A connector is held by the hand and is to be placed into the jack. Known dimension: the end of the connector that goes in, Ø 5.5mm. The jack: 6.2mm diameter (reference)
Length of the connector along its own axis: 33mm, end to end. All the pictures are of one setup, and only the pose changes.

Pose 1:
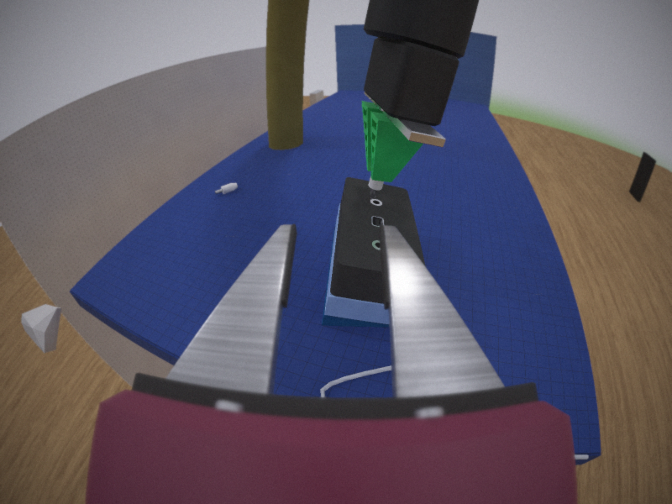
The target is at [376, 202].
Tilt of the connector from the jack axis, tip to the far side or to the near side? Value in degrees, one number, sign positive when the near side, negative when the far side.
-2.1
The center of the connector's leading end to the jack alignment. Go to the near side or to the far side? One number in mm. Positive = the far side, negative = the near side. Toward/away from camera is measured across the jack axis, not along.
1.9
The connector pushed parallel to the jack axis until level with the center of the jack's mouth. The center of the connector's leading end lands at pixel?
[370, 201]
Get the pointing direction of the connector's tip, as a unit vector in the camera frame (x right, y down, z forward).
[-0.17, 0.72, 0.67]

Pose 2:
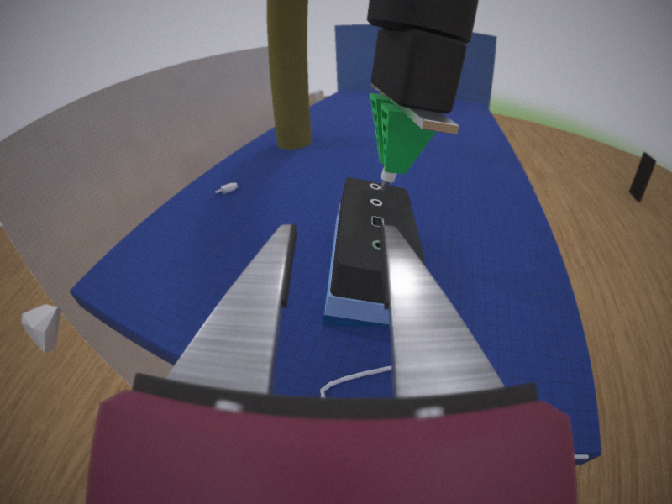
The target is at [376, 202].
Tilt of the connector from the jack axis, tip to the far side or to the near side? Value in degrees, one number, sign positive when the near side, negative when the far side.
1.6
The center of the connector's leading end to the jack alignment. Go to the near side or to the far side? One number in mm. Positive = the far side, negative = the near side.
2.9
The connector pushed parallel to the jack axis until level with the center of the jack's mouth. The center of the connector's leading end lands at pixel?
[378, 204]
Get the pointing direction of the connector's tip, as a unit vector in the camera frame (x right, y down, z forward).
[-0.24, 0.74, 0.63]

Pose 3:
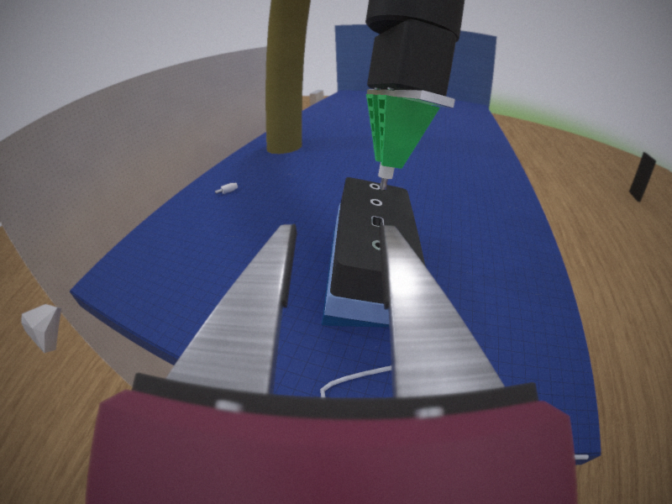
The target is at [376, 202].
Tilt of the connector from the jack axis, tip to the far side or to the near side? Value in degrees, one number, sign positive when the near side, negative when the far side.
11.1
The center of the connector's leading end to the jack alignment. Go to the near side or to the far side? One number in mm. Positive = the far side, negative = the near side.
6.1
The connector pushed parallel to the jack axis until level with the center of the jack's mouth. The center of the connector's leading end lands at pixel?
[377, 206]
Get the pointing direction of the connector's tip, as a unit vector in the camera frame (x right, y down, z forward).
[-0.14, 0.87, 0.48]

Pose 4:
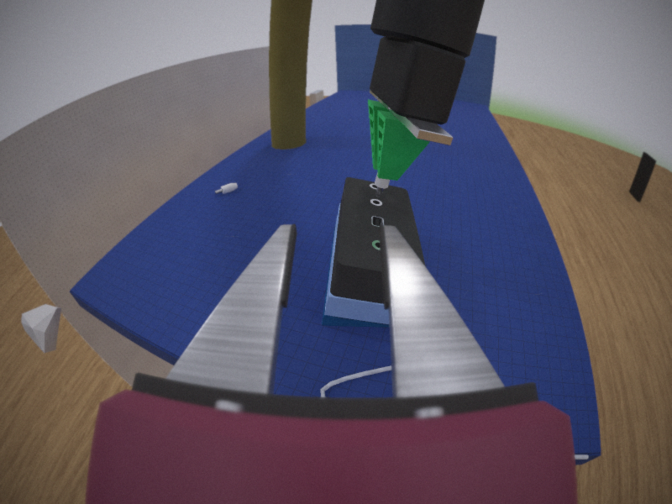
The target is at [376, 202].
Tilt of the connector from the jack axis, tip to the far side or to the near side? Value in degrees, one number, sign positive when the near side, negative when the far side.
0.0
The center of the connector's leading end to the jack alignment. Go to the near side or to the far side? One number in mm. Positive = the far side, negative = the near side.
0.0
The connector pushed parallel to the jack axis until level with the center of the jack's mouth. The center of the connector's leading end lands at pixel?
[376, 202]
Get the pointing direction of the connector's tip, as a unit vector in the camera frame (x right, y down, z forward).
[-0.17, 0.75, 0.64]

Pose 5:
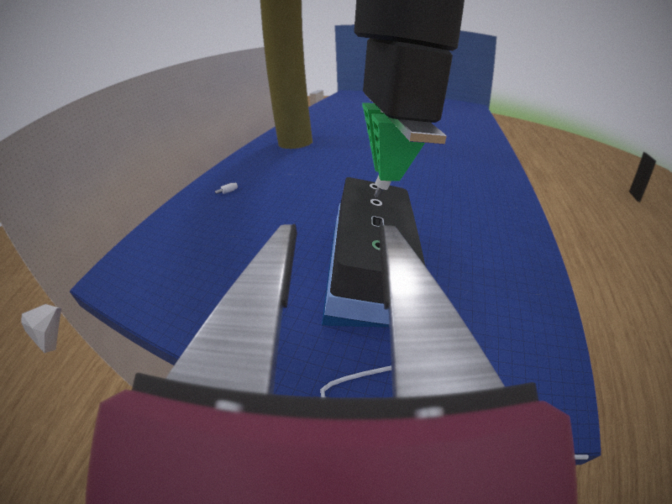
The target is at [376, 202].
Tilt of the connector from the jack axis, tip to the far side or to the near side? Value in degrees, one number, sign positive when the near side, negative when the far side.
3.1
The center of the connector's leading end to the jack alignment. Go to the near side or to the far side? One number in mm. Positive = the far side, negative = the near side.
1.4
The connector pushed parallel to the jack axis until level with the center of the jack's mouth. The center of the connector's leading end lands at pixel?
[374, 202]
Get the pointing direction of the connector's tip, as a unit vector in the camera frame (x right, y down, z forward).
[-0.31, 0.73, 0.61]

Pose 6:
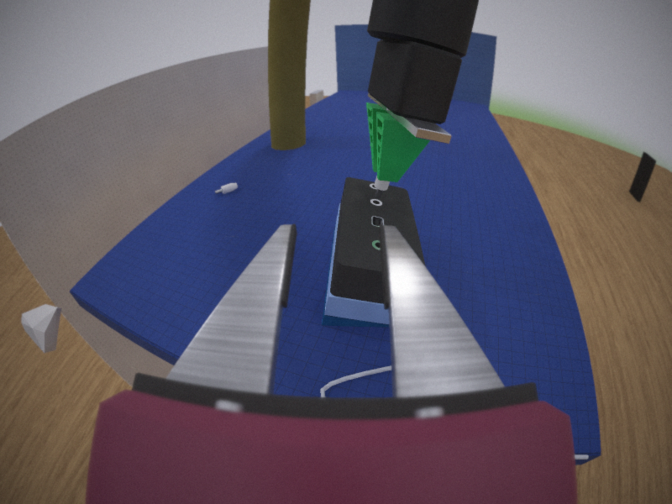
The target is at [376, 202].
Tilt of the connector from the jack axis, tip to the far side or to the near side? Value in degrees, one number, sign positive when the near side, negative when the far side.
-1.6
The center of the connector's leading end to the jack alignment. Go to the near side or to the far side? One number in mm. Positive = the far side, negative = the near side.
-0.1
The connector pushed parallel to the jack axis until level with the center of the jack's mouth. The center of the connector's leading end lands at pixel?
[376, 202]
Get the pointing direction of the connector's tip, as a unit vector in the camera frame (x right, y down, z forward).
[-0.18, 0.72, 0.67]

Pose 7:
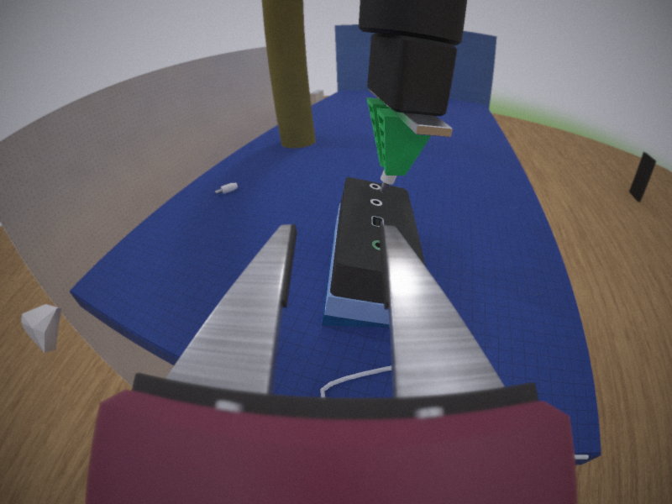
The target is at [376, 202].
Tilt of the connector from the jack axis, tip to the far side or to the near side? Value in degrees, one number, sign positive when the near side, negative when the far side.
2.7
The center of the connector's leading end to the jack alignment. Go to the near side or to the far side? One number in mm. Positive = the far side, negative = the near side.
-1.2
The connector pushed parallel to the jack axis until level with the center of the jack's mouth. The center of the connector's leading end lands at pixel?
[379, 202]
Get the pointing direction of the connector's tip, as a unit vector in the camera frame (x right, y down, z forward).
[-0.29, 0.74, 0.61]

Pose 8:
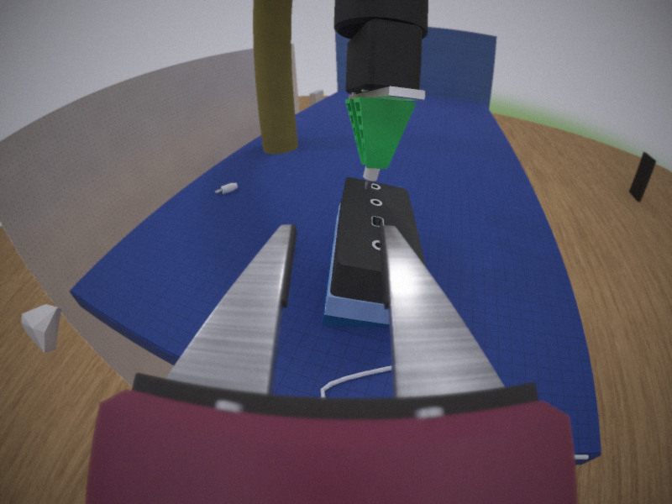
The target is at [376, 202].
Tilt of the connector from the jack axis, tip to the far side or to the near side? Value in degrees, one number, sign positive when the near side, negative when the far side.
0.0
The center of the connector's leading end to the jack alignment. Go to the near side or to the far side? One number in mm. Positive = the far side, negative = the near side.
3.2
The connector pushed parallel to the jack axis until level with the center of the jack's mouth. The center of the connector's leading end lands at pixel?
[364, 200]
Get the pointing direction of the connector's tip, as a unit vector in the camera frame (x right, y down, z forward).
[-0.17, 0.75, 0.64]
